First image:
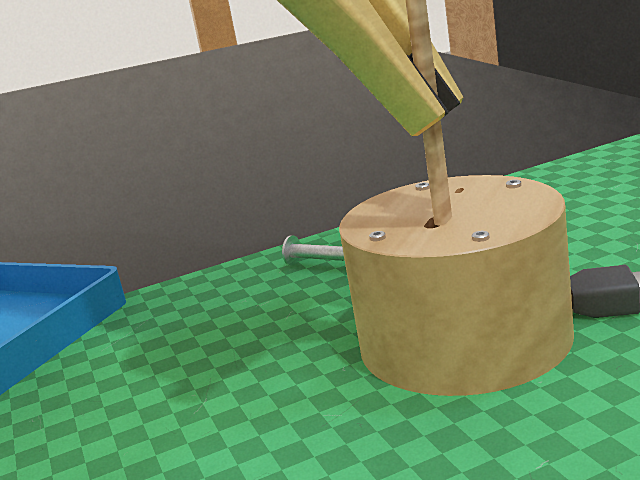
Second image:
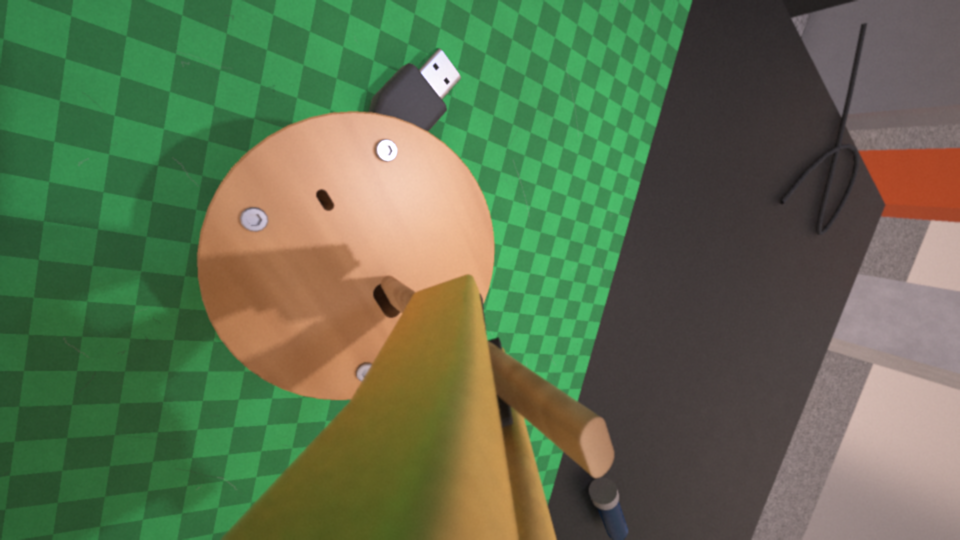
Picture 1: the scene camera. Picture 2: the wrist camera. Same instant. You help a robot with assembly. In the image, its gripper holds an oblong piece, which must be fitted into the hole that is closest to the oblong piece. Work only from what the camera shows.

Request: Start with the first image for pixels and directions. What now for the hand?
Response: Roll the oblong piece 3° anticlockwise, as seen from its tail end. Move the oblong piece 2.6 mm to the left and 0.7 mm toward the viewer. Then guide it straight in.
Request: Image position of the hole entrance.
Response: (434, 222)
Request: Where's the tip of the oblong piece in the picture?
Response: (443, 219)
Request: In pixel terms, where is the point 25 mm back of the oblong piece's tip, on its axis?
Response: (433, 140)
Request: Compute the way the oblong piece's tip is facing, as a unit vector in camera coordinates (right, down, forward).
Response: [0.17, 0.92, 0.35]
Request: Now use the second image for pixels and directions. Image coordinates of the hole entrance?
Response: (387, 300)
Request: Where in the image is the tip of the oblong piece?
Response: (392, 291)
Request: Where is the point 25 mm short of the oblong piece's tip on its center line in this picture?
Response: (436, 324)
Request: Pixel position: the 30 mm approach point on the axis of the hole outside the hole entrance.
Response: (441, 346)
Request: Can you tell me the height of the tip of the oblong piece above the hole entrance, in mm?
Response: 0.2 mm
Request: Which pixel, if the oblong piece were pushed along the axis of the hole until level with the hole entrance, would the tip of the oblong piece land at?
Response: (392, 291)
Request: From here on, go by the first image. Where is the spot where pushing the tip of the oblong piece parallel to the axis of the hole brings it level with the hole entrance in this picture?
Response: (443, 220)
